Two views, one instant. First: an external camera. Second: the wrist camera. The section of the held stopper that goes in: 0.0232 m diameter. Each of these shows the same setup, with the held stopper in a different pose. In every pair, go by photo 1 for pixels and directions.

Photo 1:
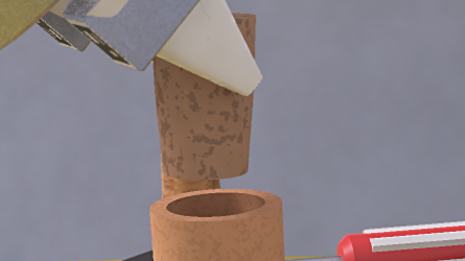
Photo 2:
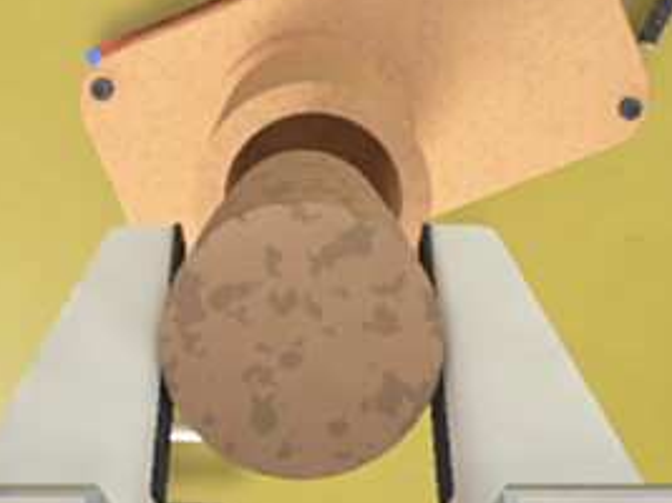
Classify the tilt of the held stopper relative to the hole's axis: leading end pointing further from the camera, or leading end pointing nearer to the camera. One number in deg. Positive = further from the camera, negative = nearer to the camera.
-1

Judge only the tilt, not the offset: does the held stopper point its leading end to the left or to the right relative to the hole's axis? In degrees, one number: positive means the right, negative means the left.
-3

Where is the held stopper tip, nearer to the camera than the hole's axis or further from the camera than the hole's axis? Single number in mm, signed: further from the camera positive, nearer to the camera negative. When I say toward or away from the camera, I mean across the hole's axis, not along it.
+0.6
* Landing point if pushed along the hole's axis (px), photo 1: (207, 204)
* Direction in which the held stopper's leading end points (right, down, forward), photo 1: [0.04, 0.97, 0.22]

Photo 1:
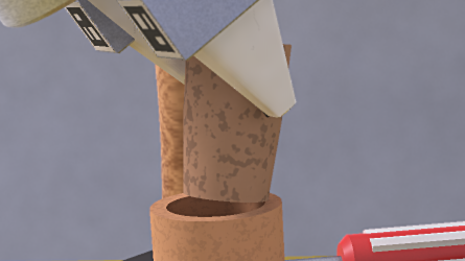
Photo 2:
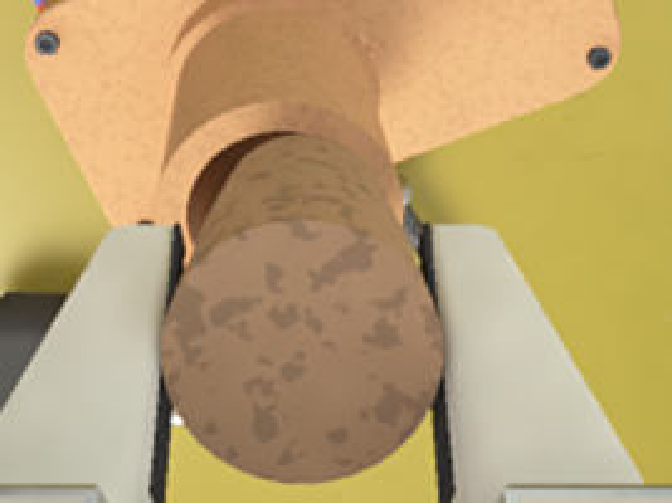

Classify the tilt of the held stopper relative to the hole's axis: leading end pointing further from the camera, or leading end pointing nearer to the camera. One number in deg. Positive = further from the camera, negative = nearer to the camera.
-7

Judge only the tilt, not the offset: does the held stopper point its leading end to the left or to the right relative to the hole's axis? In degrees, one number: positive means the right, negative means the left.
-8

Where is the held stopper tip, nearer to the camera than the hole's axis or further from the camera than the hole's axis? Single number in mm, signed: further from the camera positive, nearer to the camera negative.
-1.9
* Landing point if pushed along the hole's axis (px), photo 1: (226, 205)
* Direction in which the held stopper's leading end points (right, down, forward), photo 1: [-0.07, 0.99, 0.14]
